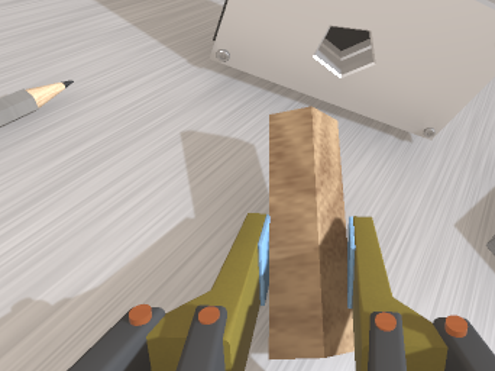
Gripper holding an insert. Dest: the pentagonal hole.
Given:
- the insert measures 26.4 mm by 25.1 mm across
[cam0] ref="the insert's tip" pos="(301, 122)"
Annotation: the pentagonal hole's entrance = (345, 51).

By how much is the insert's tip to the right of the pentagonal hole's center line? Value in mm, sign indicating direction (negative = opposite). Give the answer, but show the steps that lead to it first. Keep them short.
Leading end at (301, 122), pentagonal hole at (345, 51)
Gap along the axis ≈ 46.2 mm
Pushed straight in, it lands at (308, 51)
Its miss has a component of 37.5 px left
Scale that way ≈ 2.17 px/mm
Offset = 37.5 / 2.17 = 17.3 mm
So: -17.3
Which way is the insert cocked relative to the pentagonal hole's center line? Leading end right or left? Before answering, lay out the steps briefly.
Leading end at (301, 122)
50 mm back along its center line: (306, 262)
If it were straight, that would be at (288, 244)
The difference has a component of 15.9 px right
At about 3.24 px/mm, that's 15.9 / 3.24 = 4.9 mm
Its back end leans asin(4.9 / 50) = 6° that way, so its leading end points left
So: left
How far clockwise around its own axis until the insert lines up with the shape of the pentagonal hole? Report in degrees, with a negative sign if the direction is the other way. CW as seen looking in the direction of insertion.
25
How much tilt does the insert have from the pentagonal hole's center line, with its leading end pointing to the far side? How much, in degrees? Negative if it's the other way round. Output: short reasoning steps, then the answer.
If it were straight, the insert would be seen about 45° from end-on
It's seen about 65° from end-on
Its back end leans 65 - 45 = 20° to the far side, so its leading end points to the near side
So: -20
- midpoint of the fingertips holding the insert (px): (309, 243)
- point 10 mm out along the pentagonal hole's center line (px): (346, 65)
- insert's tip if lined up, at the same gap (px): (346, 123)
